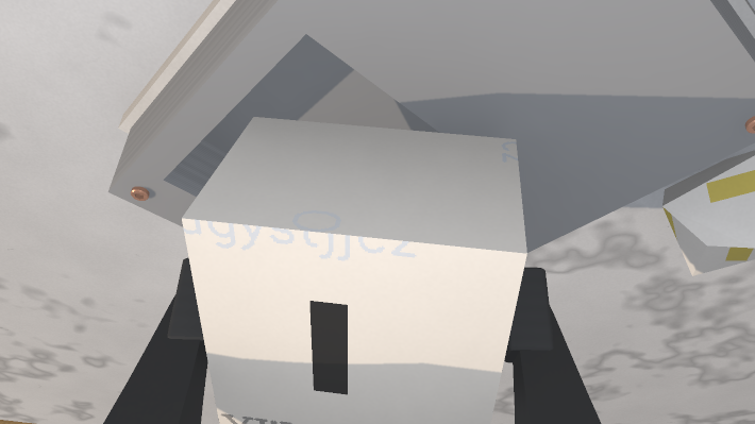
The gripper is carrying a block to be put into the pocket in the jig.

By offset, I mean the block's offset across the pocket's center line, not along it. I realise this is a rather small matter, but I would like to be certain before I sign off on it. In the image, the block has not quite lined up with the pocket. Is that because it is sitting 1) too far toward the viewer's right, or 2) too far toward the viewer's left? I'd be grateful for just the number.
1

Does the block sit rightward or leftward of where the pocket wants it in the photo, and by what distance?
Rightward, 11.6 mm

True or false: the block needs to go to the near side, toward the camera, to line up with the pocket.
True

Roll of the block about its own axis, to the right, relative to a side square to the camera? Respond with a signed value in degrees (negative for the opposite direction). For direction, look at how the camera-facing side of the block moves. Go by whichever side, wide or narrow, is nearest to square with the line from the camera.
-9

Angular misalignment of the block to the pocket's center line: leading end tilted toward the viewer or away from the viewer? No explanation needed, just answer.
away

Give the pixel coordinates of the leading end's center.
[378, 236]

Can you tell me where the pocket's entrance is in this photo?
[329, 179]

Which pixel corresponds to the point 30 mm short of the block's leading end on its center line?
[356, 329]

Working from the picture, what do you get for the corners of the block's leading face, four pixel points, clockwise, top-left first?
[253, 116], [515, 139], [481, 335], [271, 311]

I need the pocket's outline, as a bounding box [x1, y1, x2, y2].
[163, 33, 501, 271]

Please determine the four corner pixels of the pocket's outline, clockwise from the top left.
[306, 33], [501, 178], [344, 271], [163, 180]

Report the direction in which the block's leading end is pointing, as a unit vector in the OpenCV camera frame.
[0.14, -0.59, 0.80]

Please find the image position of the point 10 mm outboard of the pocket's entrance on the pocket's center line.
[326, 214]

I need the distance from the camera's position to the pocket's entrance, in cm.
14.1 cm

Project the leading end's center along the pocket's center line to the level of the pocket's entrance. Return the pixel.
[379, 196]

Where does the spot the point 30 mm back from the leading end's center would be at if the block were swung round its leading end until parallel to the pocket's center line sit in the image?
[373, 362]
